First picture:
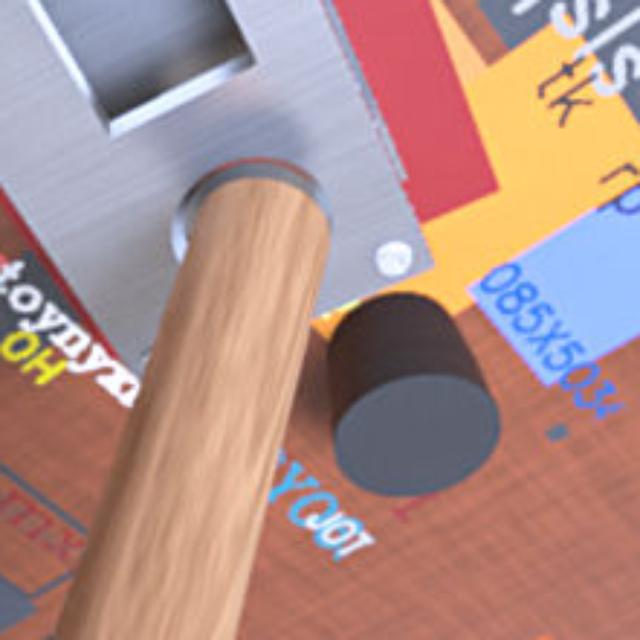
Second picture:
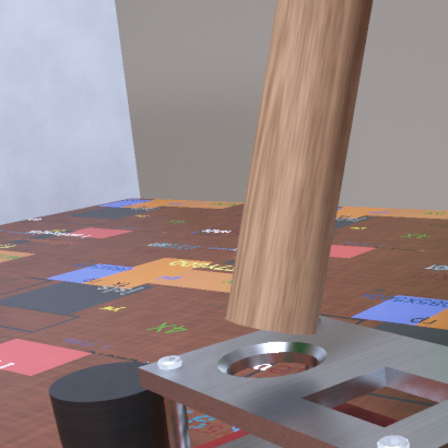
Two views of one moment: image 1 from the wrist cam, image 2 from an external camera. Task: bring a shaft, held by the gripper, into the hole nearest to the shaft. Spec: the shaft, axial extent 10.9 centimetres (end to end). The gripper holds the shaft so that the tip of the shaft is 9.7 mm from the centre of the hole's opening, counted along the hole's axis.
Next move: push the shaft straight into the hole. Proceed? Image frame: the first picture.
Not yet. Tilt the shaft's rear end 17° right and 3° to the near side, pivoting on its leading end. Shift the shaft 1.4 mm left and 5.3 mm to the far side. Then push it straight in.
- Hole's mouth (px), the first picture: [252, 229]
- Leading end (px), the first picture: [262, 234]
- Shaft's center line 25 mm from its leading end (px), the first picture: [228, 349]
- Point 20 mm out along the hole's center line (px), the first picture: [264, 305]
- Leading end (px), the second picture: [271, 325]
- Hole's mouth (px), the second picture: [272, 358]
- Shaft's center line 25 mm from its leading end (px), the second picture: [289, 215]
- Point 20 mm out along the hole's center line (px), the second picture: [264, 276]
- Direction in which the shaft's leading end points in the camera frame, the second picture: [-0.17, 0.98, 0.09]
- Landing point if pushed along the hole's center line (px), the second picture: [275, 365]
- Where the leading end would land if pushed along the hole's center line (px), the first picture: [256, 199]
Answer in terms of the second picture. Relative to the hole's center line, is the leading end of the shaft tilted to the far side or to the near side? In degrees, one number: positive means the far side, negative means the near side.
-9
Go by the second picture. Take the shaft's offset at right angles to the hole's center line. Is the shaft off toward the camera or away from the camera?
toward the camera
